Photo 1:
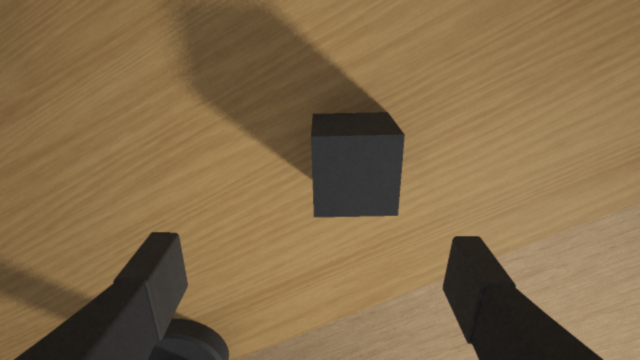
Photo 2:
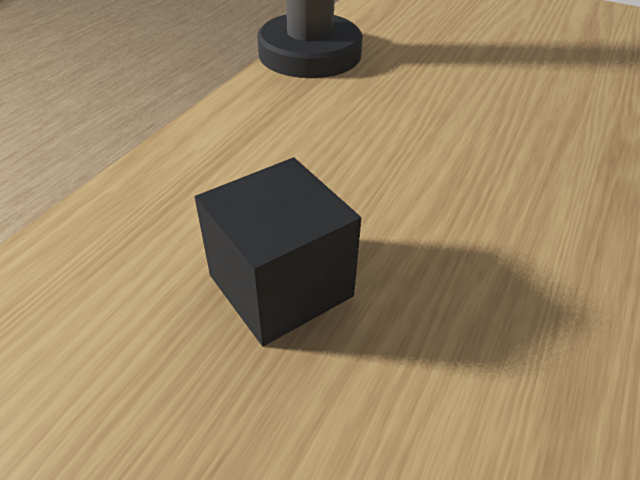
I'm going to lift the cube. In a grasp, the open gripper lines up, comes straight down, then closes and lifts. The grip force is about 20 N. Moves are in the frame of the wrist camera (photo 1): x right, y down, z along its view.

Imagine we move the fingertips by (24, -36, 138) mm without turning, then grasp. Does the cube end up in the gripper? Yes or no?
Yes
